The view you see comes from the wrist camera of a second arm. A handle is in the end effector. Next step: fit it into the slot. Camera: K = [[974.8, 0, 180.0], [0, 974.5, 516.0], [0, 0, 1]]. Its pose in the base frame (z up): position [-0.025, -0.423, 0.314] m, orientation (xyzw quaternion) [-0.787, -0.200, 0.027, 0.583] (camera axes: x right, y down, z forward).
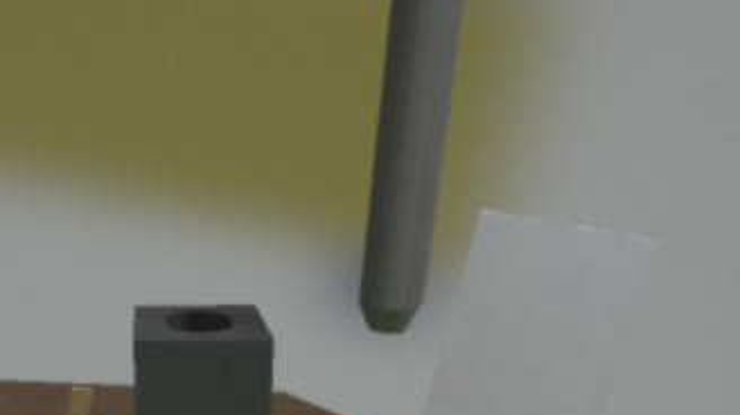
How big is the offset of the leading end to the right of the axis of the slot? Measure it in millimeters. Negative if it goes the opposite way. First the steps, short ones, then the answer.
Leading end at (388, 327), slot at (199, 321)
Gap along the axis ≈ 2.3 mm
Pushed straight in, it lands at (386, 342)
Its miss has a component of 188.3 px to the right
Scale that way ≈ 6.47 px/mm
Offset = 188.3 / 6.47 = 29.1 mm
So: 29.1
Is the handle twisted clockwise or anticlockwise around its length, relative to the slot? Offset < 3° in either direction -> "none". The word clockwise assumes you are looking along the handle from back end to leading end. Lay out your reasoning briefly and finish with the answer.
Across its leading end, its midline runs from (370, 325) to (405, 329)
Matched to the slot, that would run from (370, 327) to (405, 327)
So it's rolled about 22° clockwise
So: Clockwise
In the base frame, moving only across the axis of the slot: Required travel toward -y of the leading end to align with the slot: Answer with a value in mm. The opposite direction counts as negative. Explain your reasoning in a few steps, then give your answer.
Move to the right ≈ -29.1 mm, along [0.95, 0.24, 0.18]
Move further from the camera ≈ 11.4 mm, along [-0.26, 0.96, 0.10]
y: -29.1 × 0.24 + 11.4 × 0.96 = 4.0 mm
So: -4.0
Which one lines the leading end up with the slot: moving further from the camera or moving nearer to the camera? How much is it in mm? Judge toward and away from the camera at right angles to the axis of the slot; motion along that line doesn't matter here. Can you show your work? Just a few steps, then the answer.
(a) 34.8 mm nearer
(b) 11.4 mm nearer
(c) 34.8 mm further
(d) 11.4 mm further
Leading end at (388, 327), slot at (199, 321)
Gap along the axis ≈ 2.3 mm
Pushed straight in, it lands at (386, 342)
Its miss has a component of 16.5 px nearer to the camera
Scale that way ≈ 1.45 px/mm
Offset = 16.5 / 1.45 = 11.4 mm
So: d
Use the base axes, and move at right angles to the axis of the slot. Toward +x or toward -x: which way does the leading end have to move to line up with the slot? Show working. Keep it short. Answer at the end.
Move to the right ≈ -29.1 mm, along [0.95, 0.24, 0.18]
Move further from the camera ≈ 11.4 mm, along [-0.26, 0.96, 0.10]
x: -29.1 × 0.95 + 11.4 × -0.26 = -30.6 mm
So: -x
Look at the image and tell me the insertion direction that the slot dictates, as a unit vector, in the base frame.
[0.15, 0.14, -0.98]
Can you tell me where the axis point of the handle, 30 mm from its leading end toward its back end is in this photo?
(415, 107)
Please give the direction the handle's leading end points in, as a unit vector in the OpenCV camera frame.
[-0.03, 0.91, 0.42]
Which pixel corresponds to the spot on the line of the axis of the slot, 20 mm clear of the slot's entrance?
(199, 192)
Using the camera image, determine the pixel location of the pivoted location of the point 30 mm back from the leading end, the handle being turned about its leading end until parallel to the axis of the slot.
(407, 107)
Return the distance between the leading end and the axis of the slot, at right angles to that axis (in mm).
31.2 mm
